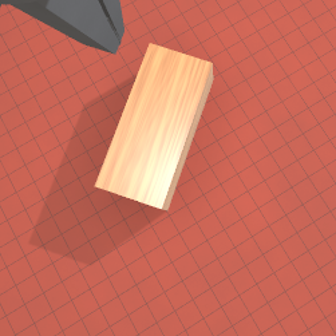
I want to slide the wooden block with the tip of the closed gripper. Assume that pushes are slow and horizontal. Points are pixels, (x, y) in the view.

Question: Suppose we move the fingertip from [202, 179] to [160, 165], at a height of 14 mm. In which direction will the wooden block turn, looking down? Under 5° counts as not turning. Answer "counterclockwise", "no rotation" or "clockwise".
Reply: clockwise
